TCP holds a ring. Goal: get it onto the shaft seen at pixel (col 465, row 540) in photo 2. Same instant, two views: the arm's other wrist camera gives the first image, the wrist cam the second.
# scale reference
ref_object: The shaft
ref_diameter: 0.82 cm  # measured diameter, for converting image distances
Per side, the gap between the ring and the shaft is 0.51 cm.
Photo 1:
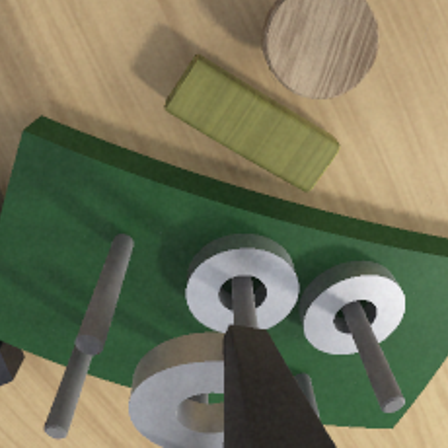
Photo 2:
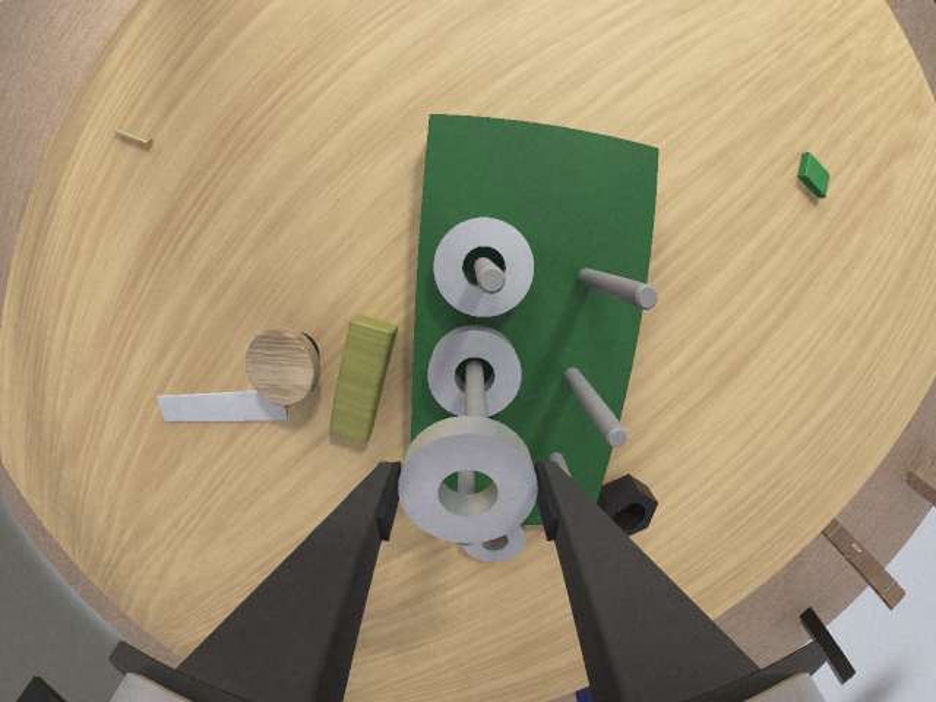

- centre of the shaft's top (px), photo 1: (88, 347)
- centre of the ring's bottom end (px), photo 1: (210, 384)
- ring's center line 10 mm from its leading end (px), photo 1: (211, 408)
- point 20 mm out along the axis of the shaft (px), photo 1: (72, 394)
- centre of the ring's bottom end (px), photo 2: (467, 472)
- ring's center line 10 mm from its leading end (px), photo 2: (467, 490)
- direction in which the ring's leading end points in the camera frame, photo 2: [0.00, -0.27, 0.96]
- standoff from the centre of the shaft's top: 2.9 mm
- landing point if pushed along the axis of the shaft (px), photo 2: (467, 467)
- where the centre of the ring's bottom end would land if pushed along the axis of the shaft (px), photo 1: (210, 377)
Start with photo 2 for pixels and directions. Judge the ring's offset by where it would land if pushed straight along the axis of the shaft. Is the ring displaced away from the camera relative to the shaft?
No
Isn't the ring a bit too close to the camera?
Yes
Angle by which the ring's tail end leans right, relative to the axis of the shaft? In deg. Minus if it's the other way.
0
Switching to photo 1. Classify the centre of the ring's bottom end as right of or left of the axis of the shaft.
right
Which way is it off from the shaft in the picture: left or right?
Right
